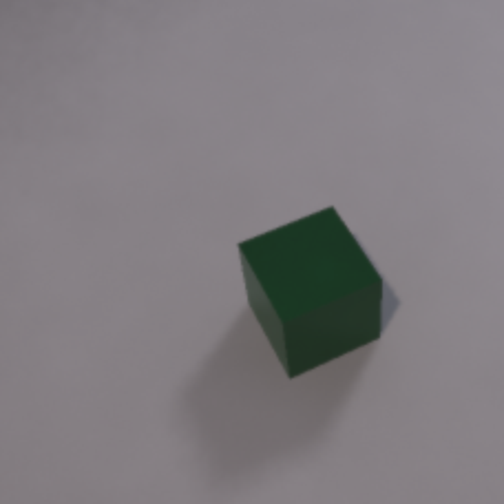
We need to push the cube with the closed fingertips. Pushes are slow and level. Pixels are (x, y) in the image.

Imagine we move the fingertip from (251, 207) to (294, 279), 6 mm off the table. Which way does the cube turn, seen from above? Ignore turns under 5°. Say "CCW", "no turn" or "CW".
no turn
